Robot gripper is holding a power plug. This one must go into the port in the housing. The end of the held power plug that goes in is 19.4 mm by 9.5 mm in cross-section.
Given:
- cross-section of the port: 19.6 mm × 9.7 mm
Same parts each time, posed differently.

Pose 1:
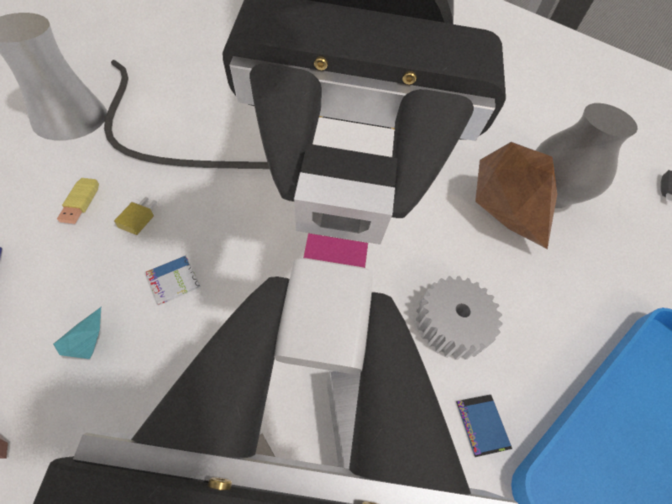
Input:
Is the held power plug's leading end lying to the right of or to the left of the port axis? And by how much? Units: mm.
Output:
0.0 mm
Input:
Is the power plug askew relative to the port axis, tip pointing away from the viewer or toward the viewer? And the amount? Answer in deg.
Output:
0.0 degrees

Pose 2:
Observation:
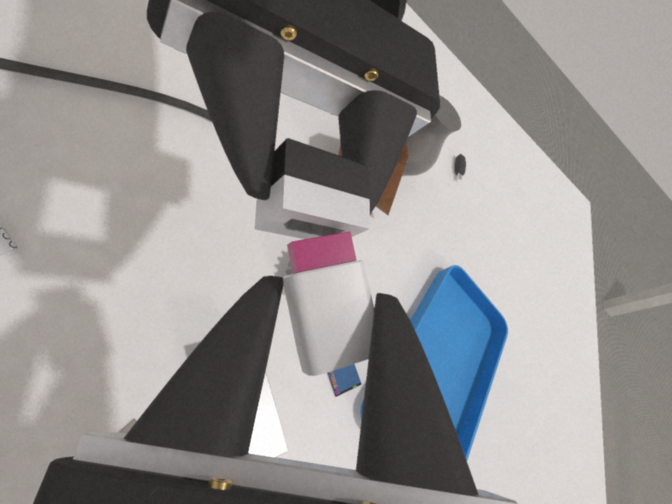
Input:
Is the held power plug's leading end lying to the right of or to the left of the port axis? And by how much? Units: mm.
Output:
1.6 mm right
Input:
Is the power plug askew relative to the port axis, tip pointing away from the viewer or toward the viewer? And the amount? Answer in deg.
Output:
12.7 degrees toward

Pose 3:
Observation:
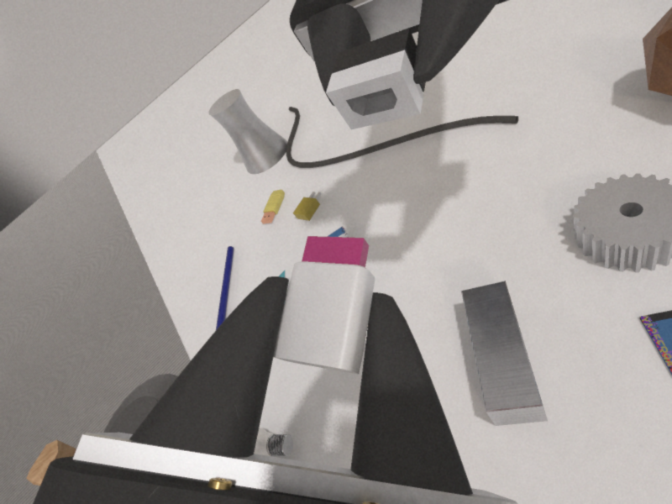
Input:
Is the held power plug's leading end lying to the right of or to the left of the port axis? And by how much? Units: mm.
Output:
0.1 mm right
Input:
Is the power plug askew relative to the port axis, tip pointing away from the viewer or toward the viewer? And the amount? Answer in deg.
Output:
2.9 degrees toward
